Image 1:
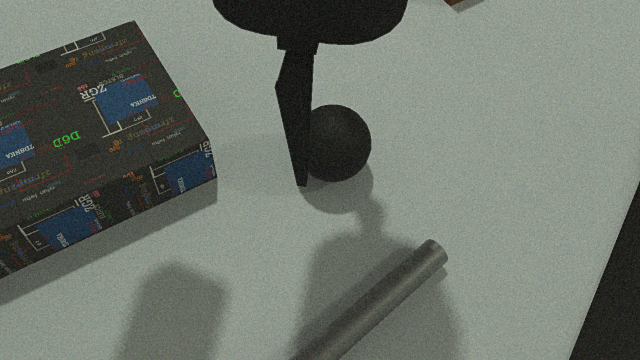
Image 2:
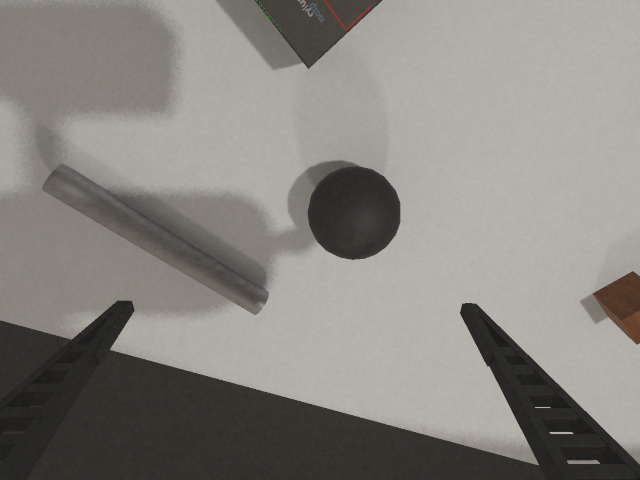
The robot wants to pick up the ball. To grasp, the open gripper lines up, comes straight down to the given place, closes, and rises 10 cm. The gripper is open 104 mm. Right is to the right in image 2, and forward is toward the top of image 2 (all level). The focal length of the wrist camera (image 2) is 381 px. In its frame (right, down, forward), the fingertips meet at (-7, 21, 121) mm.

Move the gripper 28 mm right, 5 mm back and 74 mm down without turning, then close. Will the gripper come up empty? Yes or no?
No
